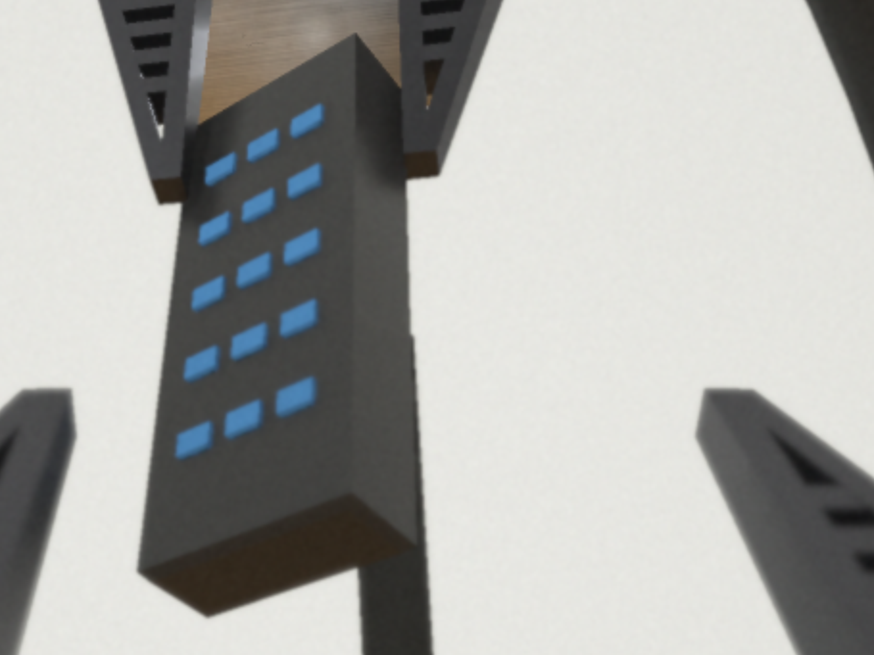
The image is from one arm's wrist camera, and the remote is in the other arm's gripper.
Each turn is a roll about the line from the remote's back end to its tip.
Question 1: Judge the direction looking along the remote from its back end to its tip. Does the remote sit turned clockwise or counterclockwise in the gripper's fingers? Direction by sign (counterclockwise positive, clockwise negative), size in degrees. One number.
-27
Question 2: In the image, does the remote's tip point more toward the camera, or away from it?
Toward
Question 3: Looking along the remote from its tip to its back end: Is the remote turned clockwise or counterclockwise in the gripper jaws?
Counterclockwise
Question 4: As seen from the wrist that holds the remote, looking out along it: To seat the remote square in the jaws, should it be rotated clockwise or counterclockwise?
Counterclockwise
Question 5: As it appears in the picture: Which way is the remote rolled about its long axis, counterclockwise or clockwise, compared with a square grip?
Counterclockwise
